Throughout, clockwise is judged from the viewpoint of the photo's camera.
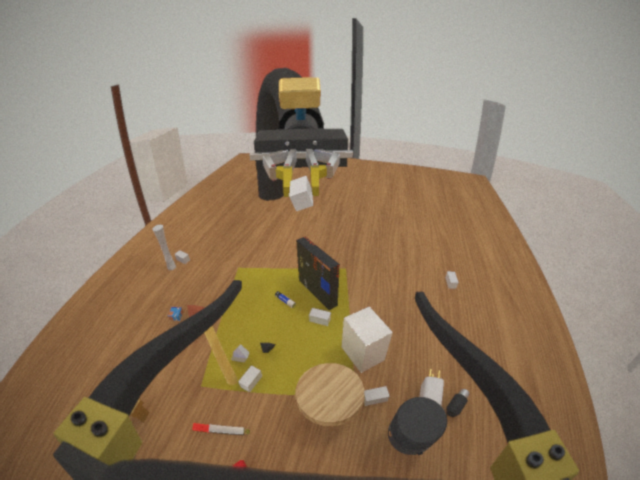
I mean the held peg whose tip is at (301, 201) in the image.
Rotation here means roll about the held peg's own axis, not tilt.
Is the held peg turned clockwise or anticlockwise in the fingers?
Anticlockwise
